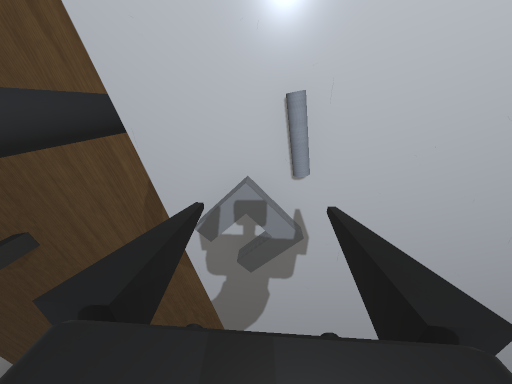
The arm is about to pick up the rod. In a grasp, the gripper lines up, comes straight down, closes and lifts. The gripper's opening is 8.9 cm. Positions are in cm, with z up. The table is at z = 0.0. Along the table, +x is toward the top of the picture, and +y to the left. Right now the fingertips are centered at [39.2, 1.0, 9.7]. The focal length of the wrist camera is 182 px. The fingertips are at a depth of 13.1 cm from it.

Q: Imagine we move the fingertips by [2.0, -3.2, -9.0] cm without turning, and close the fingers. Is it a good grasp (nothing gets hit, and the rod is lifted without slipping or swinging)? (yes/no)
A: yes

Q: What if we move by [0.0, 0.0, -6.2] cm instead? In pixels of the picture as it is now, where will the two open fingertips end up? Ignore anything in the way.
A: [222, 175] and [309, 177]

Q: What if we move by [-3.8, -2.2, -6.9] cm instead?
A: [245, 204] and [323, 206]
